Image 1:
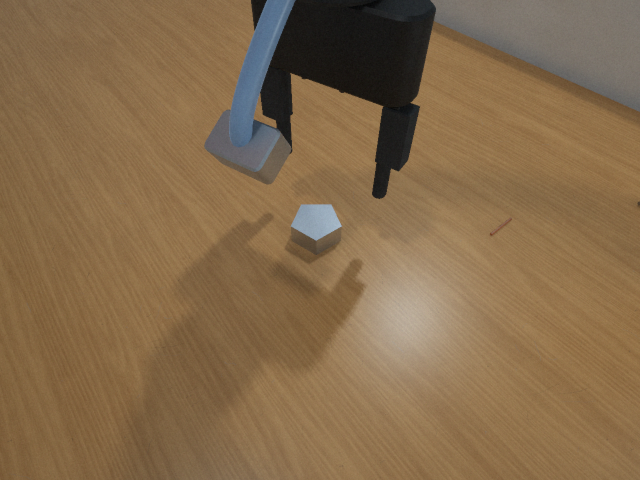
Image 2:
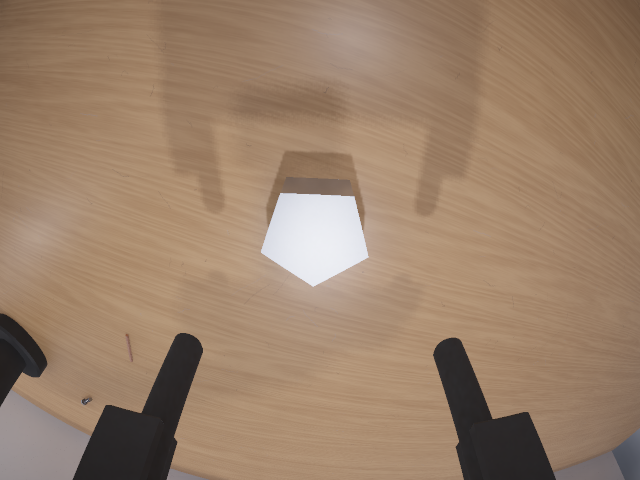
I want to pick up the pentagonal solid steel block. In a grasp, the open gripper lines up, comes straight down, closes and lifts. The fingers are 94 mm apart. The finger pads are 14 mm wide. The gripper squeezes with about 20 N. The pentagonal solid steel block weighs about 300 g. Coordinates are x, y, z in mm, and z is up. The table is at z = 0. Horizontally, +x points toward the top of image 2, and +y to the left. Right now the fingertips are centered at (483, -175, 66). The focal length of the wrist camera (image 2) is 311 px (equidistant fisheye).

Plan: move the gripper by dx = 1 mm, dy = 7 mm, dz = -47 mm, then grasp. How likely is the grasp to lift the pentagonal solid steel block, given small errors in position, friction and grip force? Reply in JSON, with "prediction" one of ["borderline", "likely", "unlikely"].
{"prediction": "unlikely"}

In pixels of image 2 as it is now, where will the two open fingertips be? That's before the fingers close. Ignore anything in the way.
(216, 277) and (397, 280)

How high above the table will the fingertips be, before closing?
18 mm

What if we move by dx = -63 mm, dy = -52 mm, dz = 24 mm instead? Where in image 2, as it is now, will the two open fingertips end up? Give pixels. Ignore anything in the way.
(328, 466) and (500, 445)

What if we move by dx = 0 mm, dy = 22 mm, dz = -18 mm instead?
(171, 312) and (375, 321)
